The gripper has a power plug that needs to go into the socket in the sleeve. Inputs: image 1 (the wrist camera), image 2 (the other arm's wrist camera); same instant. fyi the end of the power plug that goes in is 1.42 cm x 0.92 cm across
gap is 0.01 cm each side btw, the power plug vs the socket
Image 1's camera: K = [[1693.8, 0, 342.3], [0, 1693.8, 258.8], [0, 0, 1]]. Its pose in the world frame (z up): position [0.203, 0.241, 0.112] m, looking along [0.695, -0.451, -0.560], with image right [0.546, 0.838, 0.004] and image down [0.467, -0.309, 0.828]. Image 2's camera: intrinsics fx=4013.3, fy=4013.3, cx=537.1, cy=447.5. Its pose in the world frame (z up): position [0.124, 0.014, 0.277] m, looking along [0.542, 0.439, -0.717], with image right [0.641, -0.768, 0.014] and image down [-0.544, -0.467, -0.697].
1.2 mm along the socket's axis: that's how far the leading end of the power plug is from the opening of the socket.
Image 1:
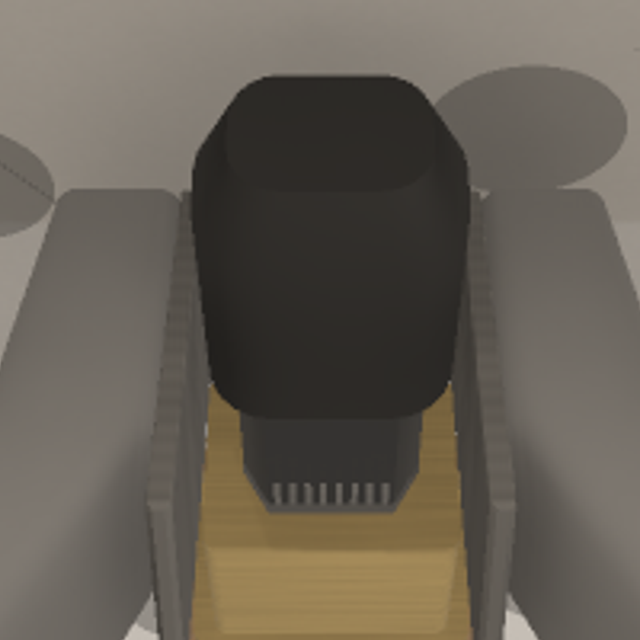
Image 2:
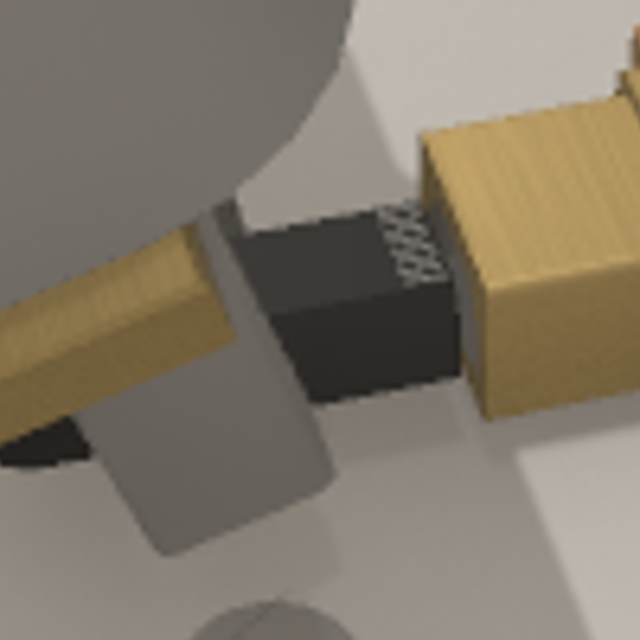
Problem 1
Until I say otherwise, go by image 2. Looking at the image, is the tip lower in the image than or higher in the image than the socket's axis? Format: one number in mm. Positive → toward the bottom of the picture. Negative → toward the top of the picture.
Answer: 0
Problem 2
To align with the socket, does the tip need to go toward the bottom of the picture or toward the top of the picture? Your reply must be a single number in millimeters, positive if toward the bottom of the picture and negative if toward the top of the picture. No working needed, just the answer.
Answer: 0
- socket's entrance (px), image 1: (331, 461)
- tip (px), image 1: (331, 454)
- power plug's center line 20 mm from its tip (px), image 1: (331, 325)
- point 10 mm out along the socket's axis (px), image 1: (331, 401)
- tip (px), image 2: (438, 279)
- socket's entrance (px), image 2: (452, 277)
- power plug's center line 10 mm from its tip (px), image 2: (321, 302)
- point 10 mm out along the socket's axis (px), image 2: (335, 299)
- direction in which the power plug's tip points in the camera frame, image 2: [0.96, -0.20, 0.21]
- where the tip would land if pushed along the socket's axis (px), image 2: (452, 277)
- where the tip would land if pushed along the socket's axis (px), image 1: (331, 461)
